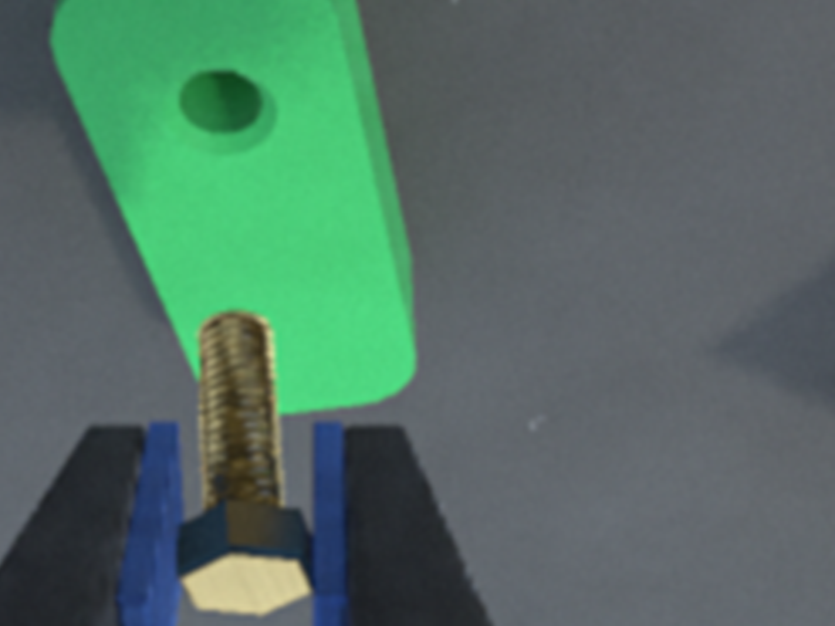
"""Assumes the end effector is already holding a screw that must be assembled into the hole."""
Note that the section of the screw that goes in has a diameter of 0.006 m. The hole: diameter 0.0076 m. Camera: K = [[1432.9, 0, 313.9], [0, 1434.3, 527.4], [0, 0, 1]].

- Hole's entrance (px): (220, 112)
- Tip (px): (235, 331)
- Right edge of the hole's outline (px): (262, 115)
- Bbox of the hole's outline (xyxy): [177, 79, 262, 144]
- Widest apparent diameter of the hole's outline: 85 px
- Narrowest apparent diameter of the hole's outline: 65 px
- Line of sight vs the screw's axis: 53 degrees
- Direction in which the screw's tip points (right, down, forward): [-0.07, -0.87, 0.49]
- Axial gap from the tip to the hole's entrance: 26.2 mm
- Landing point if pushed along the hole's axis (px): (243, 99)

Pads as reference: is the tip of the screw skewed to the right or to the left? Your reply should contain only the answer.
Left

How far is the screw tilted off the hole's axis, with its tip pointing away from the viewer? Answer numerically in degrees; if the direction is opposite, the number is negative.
-2

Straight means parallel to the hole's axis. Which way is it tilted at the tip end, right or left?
left

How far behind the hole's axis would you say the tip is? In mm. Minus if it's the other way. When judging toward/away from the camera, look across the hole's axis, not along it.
-1.7

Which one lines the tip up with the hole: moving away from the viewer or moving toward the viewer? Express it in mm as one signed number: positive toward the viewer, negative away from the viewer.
-1.7
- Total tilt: 4 degrees
